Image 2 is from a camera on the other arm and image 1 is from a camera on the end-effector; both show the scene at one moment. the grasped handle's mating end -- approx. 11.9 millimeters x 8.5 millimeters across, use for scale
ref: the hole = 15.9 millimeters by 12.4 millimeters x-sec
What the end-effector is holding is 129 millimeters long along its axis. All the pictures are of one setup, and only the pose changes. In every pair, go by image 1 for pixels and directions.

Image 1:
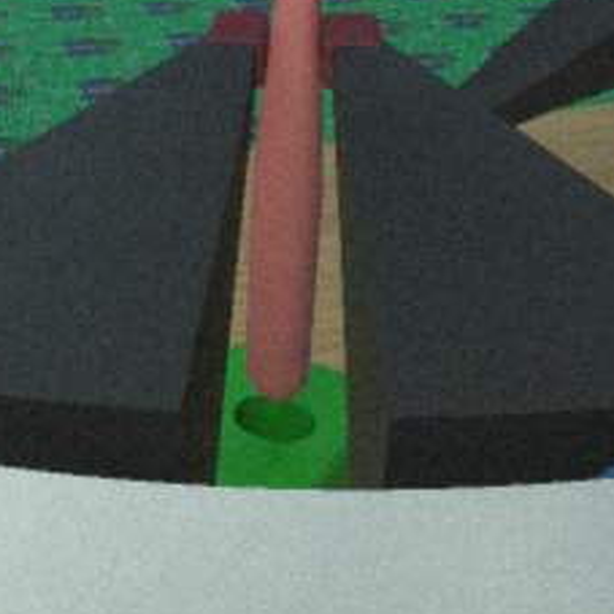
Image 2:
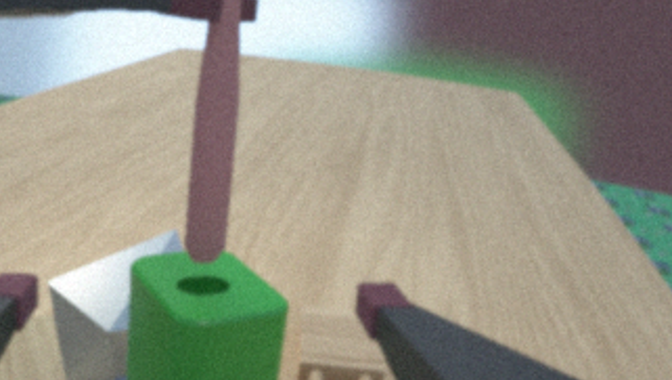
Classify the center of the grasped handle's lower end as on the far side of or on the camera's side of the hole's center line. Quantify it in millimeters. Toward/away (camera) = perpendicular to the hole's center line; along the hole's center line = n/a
Camera's side, 0.7 mm
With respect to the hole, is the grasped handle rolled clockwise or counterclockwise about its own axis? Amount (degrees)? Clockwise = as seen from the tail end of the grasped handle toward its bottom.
0 degrees
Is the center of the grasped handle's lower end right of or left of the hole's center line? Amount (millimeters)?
Left, 0.1 mm
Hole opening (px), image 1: (274, 418)

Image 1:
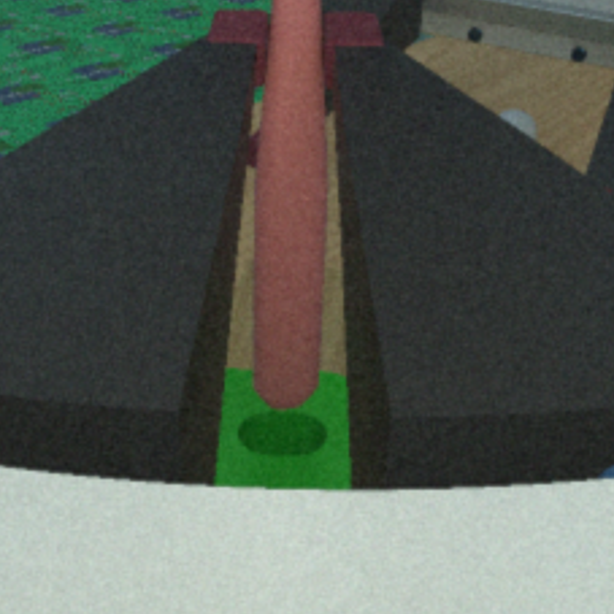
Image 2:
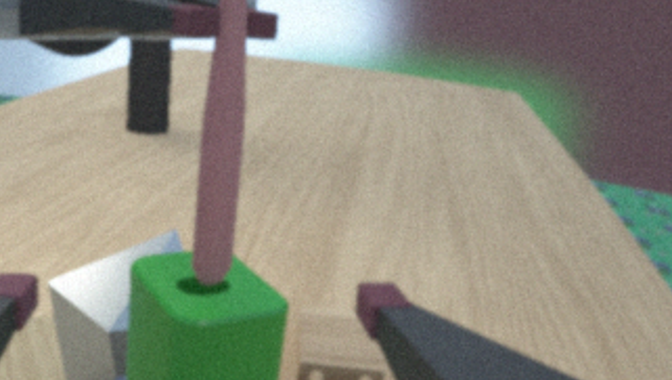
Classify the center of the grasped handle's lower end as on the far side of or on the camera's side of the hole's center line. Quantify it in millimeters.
Far side, 4.8 mm
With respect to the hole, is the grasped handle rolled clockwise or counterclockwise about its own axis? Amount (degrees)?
Counterclockwise, 16 degrees
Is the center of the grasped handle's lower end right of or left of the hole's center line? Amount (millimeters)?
Right, 0.3 mm
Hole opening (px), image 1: (282, 433)

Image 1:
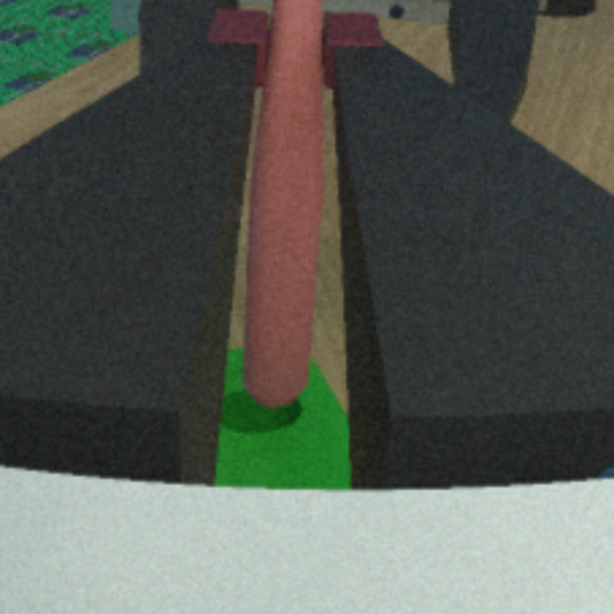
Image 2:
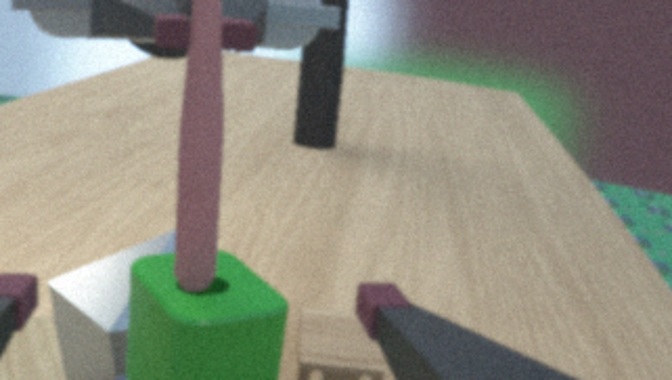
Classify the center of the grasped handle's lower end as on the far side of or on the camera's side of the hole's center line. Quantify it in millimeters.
Far side, 2.5 mm
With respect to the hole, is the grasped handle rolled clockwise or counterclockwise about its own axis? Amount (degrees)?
Clockwise, 3 degrees
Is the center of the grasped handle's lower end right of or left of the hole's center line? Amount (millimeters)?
Right, 2.9 mm
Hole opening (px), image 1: (258, 409)

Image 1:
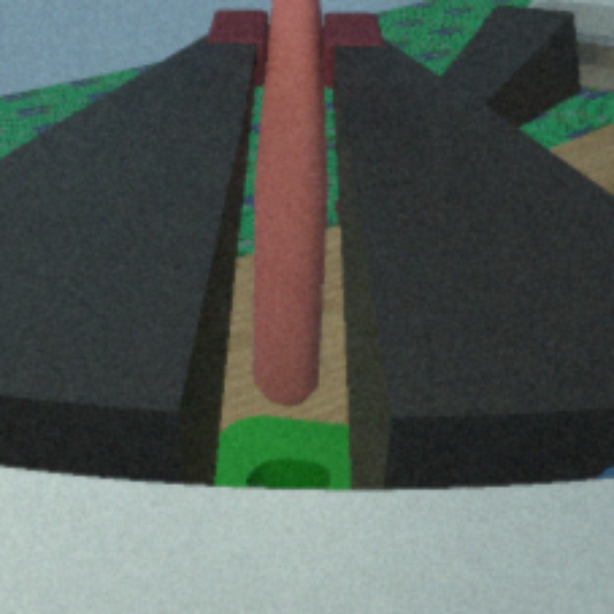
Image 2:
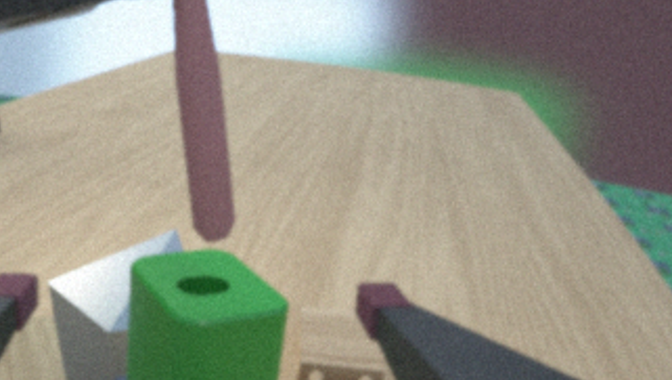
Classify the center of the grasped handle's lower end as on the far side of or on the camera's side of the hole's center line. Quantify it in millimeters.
Far side, 4.3 mm
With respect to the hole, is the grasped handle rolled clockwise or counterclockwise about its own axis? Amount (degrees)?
Counterclockwise, 4 degrees
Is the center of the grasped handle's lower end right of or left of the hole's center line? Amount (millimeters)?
Right, 1.8 mm
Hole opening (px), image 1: (288, 479)

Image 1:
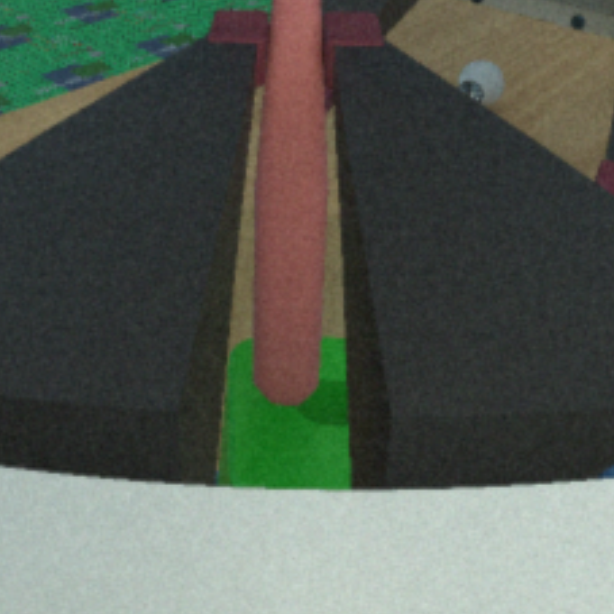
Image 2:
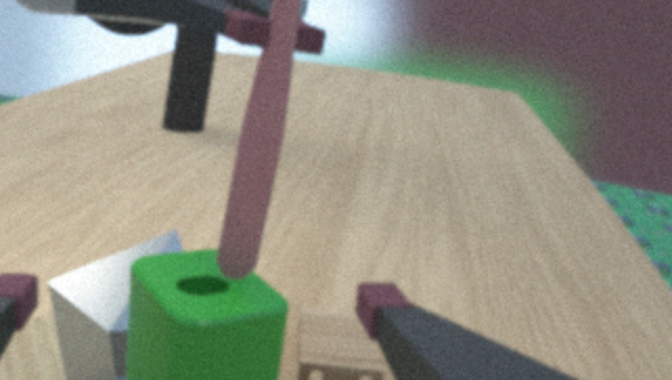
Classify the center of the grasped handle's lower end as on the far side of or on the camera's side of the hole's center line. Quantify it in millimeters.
Camera's side, 2.2 mm
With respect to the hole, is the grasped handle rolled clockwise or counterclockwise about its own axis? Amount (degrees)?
Clockwise, 12 degrees
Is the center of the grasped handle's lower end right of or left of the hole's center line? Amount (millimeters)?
Left, 9.6 mm
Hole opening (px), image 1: (337, 402)

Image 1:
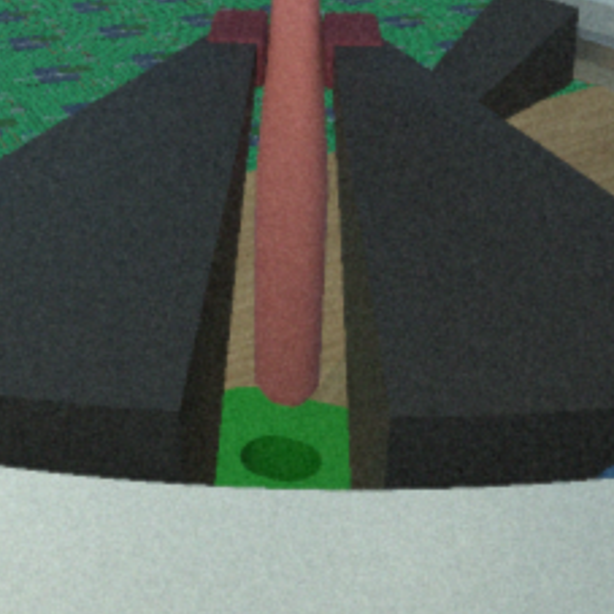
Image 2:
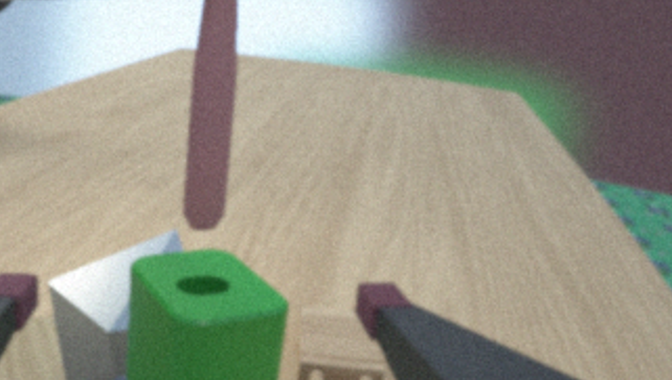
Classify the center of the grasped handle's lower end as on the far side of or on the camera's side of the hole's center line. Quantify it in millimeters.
Camera's side, 1.4 mm
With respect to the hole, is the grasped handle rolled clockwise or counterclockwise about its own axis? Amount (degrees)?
0 degrees
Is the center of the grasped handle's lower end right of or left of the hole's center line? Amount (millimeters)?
Right, 0.7 mm
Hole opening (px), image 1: (280, 458)
